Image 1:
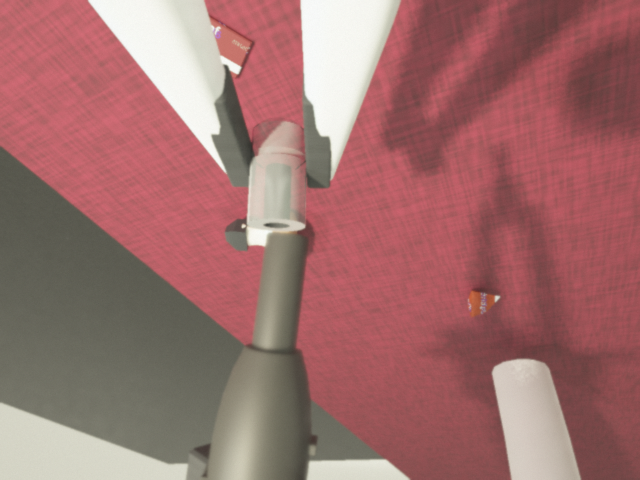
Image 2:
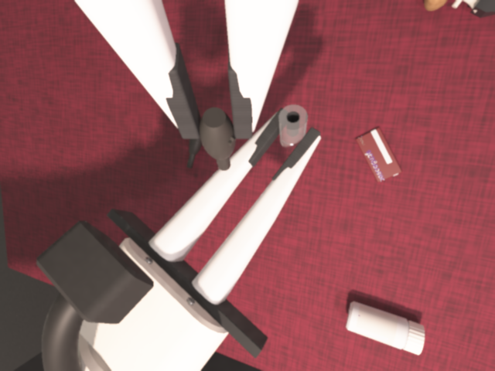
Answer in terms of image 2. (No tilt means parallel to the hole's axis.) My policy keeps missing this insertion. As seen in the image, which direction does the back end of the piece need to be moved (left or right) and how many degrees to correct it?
Left, 7 degrees
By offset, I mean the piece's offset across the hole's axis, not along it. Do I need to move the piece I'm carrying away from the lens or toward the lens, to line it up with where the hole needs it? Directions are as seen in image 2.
I need to move it away from the lens.
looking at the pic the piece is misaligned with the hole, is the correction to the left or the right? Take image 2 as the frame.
to the right
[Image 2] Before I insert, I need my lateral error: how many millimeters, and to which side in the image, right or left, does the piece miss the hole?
40.5 mm, left
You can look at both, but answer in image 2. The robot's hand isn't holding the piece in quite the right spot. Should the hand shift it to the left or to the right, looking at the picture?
It should shift it to the right.
